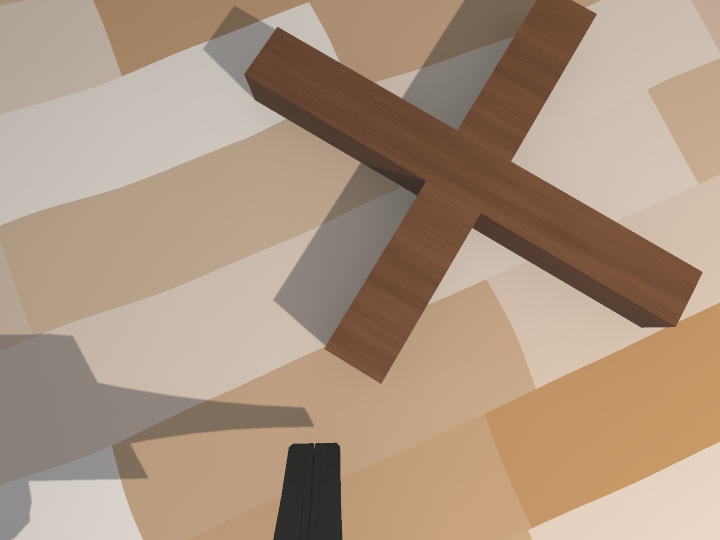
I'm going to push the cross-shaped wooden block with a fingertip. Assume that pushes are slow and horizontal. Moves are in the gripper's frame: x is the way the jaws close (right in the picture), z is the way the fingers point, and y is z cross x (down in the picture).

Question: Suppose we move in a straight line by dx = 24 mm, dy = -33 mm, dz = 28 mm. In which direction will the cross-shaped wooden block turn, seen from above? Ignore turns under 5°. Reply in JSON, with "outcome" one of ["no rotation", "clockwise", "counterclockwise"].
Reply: {"outcome": "no rotation"}
